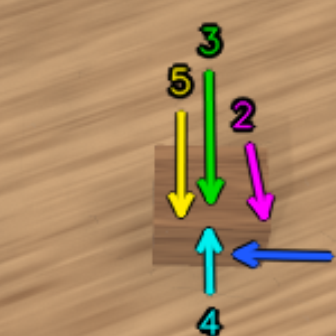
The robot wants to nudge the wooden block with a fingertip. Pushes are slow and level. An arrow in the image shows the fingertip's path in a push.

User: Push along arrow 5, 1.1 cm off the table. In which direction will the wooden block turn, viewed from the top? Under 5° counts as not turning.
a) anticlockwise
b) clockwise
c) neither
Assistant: a
